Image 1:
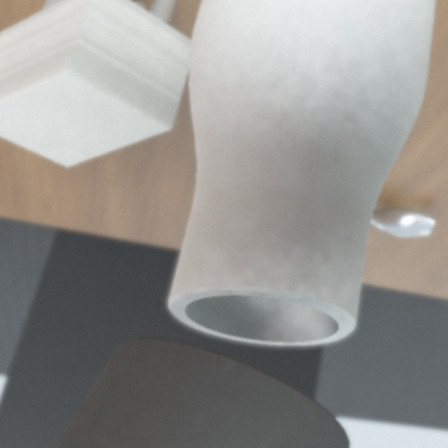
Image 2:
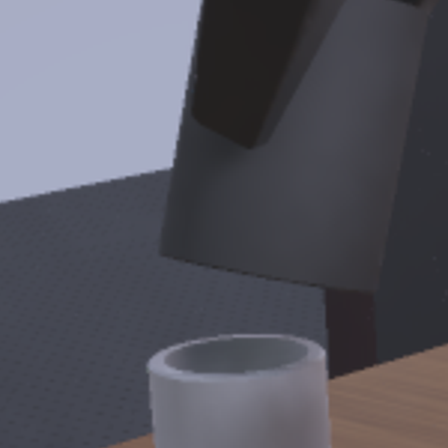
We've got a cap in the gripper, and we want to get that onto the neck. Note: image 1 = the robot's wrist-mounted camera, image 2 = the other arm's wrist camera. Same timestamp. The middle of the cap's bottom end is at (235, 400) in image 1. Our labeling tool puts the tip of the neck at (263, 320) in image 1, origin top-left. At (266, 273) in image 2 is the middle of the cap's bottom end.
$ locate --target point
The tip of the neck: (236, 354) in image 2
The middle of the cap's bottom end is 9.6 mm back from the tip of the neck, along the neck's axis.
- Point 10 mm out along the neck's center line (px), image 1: (245, 414)
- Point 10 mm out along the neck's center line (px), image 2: (230, 269)
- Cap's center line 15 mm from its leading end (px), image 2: (291, 140)
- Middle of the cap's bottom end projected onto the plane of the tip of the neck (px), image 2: (272, 356)
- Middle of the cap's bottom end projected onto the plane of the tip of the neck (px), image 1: (253, 307)
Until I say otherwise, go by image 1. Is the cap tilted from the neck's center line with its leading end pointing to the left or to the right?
Right
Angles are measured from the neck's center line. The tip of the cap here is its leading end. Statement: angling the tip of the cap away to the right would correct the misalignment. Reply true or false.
false
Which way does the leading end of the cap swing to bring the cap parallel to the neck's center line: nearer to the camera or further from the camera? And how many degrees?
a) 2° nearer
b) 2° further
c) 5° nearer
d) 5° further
c
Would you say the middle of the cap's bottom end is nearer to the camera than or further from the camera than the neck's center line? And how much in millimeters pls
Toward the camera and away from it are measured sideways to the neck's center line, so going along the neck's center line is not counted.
4.4 mm nearer
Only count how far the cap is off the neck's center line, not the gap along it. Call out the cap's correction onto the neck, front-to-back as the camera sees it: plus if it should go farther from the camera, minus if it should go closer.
+4.4 mm
